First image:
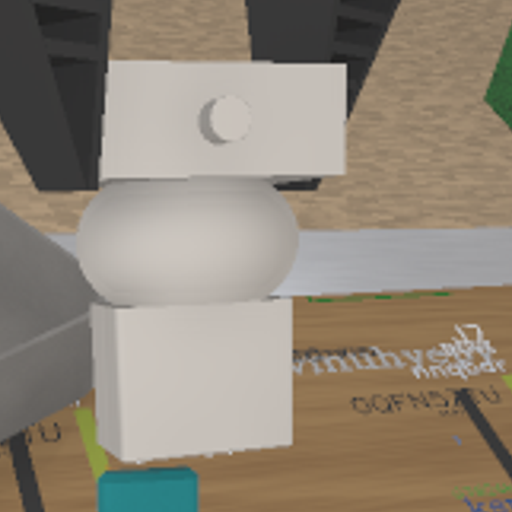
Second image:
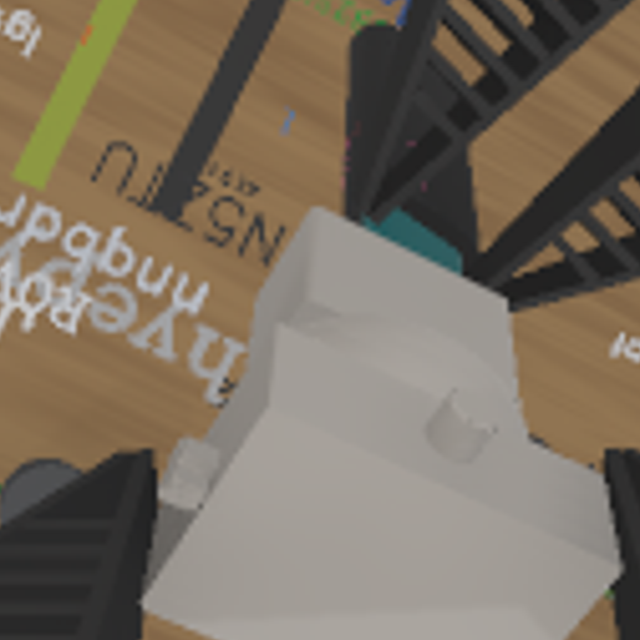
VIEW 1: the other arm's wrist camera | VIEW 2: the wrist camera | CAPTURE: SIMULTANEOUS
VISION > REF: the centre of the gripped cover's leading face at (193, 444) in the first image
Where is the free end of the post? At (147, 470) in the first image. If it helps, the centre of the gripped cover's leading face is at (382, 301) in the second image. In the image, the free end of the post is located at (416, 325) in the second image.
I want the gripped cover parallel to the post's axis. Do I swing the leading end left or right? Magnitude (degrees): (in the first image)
Left, 1°
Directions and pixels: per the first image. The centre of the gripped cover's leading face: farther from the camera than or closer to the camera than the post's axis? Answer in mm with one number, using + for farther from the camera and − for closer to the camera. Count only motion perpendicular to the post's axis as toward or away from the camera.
-0.8
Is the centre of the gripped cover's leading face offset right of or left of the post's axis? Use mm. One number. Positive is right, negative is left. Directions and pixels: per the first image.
6.7
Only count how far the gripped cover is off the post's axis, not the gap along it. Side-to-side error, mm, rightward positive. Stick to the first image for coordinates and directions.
6.7 mm
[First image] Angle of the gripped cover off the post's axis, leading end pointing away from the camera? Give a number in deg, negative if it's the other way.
-2
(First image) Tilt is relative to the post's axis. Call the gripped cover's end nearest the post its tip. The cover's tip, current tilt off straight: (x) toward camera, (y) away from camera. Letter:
x
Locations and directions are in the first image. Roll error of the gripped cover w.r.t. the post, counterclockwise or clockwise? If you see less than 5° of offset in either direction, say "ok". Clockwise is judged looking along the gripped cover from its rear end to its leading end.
Counterclockwise
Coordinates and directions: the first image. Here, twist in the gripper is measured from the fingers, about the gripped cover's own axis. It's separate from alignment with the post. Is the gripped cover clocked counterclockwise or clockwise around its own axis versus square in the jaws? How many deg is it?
Clockwise, 29°
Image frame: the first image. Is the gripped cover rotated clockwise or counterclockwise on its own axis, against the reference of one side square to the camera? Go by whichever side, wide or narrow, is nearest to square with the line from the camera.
Counterclockwise
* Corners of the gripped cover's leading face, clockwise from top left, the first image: (95, 443), (255, 428), (295, 446), (122, 463)
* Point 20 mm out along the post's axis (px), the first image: (145, 332)
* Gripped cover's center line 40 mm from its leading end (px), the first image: (185, 153)
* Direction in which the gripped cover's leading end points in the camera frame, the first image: [0.03, 0.96, 0.26]
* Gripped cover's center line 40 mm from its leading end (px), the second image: (379, 521)
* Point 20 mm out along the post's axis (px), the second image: (419, 418)
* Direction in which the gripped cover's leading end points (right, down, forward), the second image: [0.00, -0.54, 0.84]
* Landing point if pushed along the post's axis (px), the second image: (381, 284)
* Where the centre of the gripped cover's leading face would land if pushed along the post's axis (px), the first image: (193, 470)
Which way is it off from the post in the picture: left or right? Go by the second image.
Left
